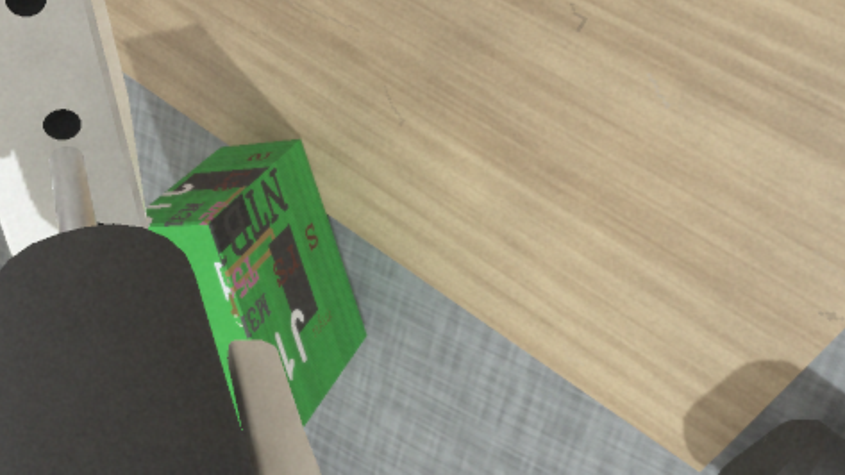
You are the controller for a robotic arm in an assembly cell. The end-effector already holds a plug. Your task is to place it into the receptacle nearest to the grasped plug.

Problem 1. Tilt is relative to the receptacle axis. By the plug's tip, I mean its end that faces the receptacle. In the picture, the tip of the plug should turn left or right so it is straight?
right

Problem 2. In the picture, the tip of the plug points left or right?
left

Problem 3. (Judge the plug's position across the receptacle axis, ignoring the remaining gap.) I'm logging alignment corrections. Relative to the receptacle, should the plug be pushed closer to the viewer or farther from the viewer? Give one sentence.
It should be pushed closer to the viewer.

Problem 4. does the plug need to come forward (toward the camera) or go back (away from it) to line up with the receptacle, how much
forward, 2.3 mm

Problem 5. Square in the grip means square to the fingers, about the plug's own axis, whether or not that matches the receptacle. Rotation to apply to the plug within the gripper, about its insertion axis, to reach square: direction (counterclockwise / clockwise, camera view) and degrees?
clockwise, 14°

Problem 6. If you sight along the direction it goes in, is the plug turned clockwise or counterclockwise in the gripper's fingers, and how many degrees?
Counterclockwise, 14 degrees
